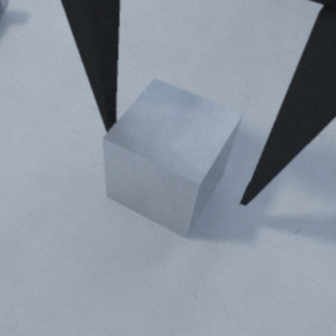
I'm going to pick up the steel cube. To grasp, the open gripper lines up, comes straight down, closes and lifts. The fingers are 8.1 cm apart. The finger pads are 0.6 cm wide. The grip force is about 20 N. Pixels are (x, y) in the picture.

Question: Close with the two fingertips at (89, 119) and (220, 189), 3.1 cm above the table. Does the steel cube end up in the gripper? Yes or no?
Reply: Yes
